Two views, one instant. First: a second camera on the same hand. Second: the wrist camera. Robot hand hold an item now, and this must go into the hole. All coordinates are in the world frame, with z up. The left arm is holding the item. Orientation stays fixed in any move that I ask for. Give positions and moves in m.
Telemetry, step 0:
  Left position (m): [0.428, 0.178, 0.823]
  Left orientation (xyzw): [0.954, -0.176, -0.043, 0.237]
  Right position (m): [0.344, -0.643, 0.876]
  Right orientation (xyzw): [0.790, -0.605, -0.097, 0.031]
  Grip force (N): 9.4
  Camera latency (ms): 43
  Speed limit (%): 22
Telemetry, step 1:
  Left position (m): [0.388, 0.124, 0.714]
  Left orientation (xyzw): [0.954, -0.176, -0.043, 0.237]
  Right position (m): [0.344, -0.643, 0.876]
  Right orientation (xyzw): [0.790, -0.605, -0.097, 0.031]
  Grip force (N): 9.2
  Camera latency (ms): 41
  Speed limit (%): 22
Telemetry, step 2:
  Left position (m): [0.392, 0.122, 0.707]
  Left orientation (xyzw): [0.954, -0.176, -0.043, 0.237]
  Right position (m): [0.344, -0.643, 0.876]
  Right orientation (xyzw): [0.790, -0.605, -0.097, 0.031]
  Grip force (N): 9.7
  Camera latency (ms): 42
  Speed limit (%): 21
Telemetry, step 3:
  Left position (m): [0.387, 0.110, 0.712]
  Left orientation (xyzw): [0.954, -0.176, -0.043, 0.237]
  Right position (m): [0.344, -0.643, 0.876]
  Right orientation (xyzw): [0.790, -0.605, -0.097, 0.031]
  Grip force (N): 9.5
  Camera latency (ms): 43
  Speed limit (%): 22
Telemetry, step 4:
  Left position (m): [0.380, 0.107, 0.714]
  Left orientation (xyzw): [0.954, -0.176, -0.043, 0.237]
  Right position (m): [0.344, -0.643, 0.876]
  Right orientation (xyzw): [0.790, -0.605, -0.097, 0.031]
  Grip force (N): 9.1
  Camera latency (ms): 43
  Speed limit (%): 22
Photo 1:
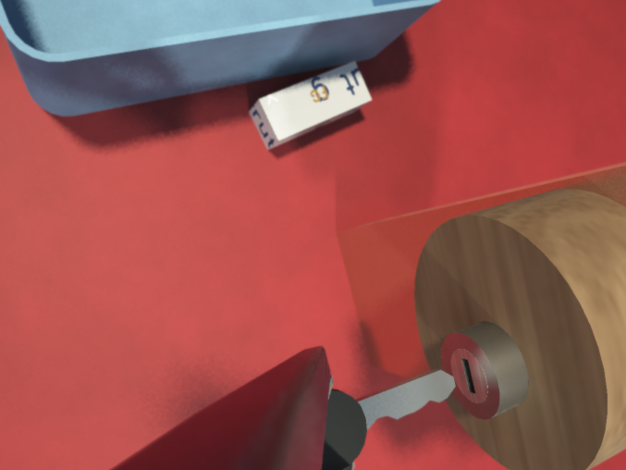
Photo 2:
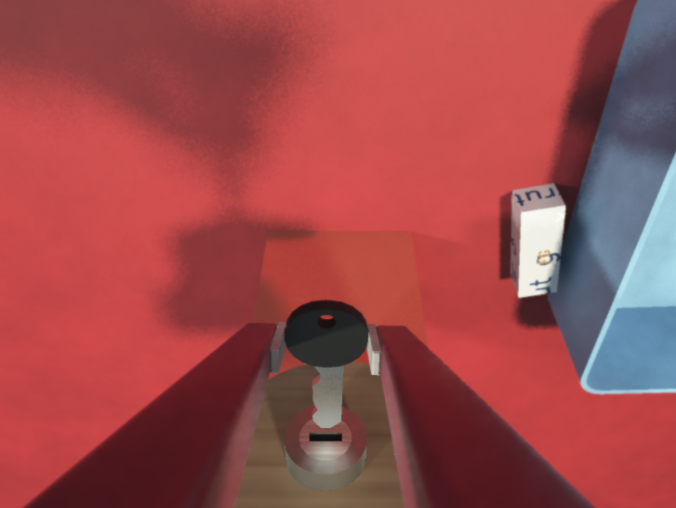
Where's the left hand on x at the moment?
0.380
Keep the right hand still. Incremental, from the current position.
[0.000, 0.000, 0.000]
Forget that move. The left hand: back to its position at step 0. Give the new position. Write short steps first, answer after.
Now at [0.380, 0.107, 0.714]
Move by [0.048, 0.071, 0.109]
x: 0.380 + 0.048 = 0.428
y: 0.107 + 0.071 = 0.178
z: 0.714 + 0.109 = 0.823
Answer: [0.428, 0.178, 0.823]
